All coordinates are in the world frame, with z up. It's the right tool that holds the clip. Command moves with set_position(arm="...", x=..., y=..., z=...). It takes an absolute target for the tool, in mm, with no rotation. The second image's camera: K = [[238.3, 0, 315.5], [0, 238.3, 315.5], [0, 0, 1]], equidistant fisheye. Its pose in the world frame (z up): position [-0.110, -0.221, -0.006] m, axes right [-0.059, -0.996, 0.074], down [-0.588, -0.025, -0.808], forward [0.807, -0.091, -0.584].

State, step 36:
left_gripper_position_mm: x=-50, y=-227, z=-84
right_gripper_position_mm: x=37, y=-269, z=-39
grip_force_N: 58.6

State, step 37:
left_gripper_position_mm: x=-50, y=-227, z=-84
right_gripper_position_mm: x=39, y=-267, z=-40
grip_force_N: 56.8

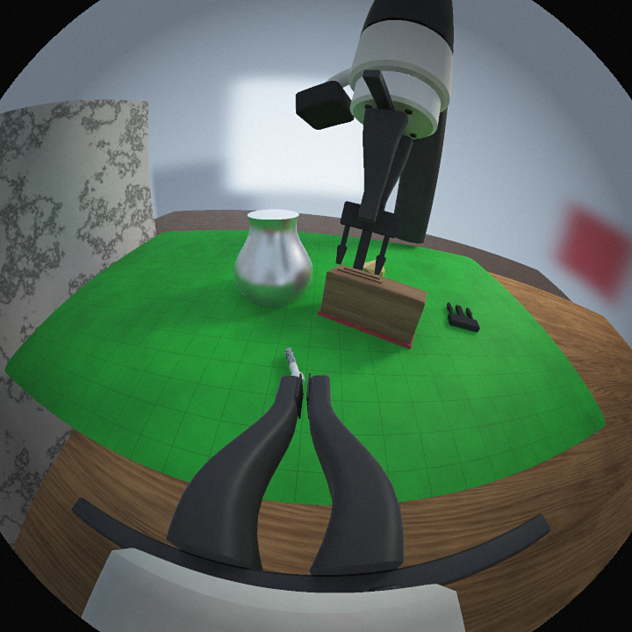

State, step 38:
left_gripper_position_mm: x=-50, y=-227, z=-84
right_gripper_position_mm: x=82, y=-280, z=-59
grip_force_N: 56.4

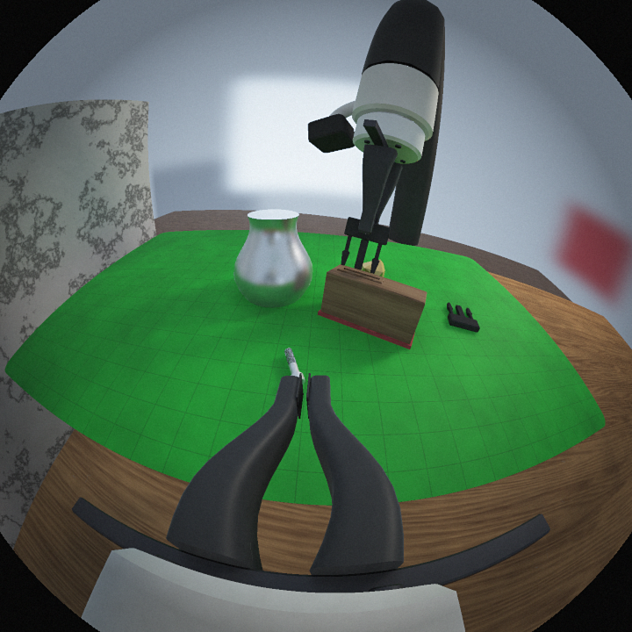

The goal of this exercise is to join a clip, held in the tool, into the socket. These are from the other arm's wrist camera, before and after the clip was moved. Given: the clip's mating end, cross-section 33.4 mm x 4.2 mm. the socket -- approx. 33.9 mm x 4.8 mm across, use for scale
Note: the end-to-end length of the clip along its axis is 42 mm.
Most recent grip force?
56.4 N
